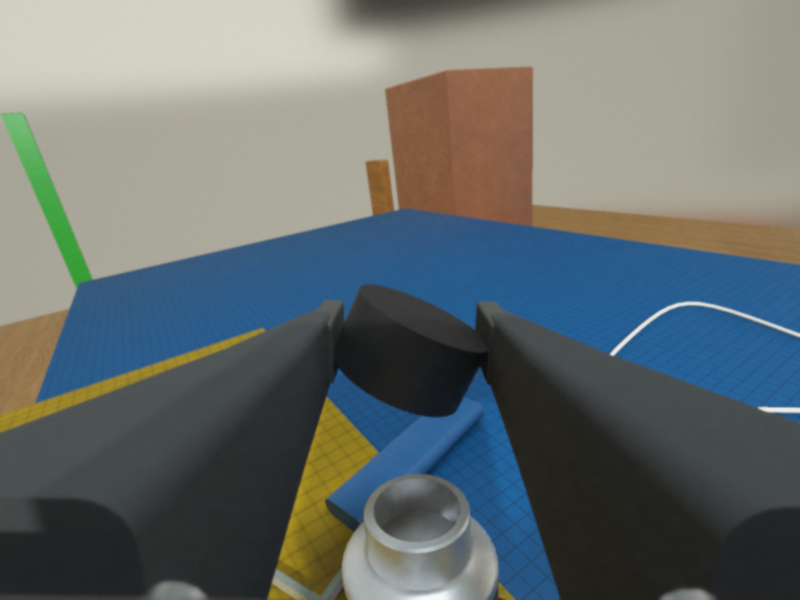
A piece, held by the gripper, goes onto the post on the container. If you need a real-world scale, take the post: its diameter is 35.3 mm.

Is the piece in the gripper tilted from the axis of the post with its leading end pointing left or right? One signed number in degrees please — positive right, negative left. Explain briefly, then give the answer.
Leading end at [396, 375]
20 mm back along its center line: [424, 317]
If it were straight, that would be at [392, 311]
The difference has a component of 31.5 px right
At about 3.45 px/mm, that's 31.5 / 3.45 = 9.1 mm
Its tail end leans asin(9.1 / 20) = 27° that way, so its leading end points left
Answer: -27

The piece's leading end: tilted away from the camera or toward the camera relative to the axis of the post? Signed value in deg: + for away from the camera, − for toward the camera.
0

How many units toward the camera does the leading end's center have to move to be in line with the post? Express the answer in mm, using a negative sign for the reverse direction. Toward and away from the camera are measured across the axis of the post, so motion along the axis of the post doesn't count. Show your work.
Leading end at [396, 375], post at [416, 507]
Gap along the axis ≈ 48.5 mm
Pushed straight on, it lands at [404, 511]
Its miss has a component of 4.0 px toward the camera
Scale that way ≈ 2.21 px/mm
Offset = 4.0 / 2.21 = 1.8 mm
Answer: -1.8

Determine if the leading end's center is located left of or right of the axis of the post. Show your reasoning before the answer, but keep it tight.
Leading end at [396, 375], post at [416, 507]
Gap along the axis ≈ 48.5 mm
Pushed straight on, it lands at [404, 511]
Its miss has a component of 12.2 px left
Scale that way ≈ 3.02 px/mm
Offset = 12.2 / 3.02 = 4.0 mm
Answer: left

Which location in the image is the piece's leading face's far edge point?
[395, 351]

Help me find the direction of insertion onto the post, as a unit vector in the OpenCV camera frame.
[0.06, 0.97, 0.24]

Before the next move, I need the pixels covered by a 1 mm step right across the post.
3.0
